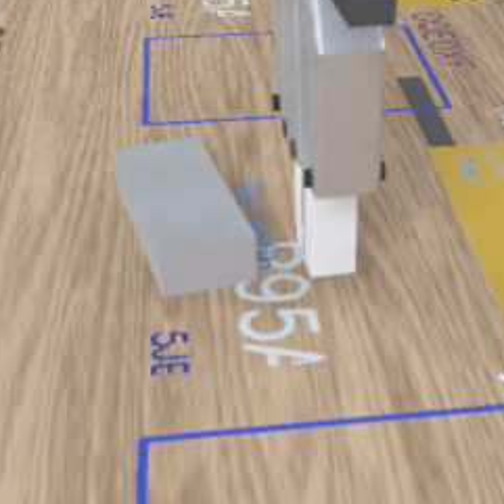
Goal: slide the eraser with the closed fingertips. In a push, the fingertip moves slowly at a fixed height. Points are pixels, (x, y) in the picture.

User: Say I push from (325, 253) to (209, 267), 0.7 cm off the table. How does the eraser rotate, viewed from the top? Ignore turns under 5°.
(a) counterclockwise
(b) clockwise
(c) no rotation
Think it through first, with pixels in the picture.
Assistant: In the picture, it goes mostly left.
The center of mass is at (181, 210).
The push's line passes below the center of mass.
Pushing left, below the center of mass, turns it clockwise.
Answer: b
